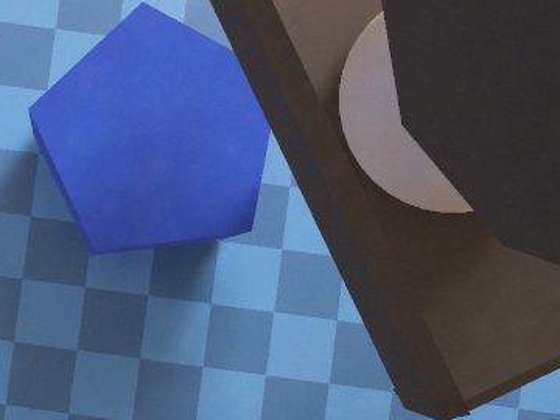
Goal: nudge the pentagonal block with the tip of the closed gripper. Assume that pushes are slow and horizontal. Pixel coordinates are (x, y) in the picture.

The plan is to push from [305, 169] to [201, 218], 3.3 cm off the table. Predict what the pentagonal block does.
It slides, and turns clockwise by about 25° (seen from above).

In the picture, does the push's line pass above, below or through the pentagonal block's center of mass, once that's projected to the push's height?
Below it

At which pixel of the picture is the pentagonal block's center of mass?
[152, 145]
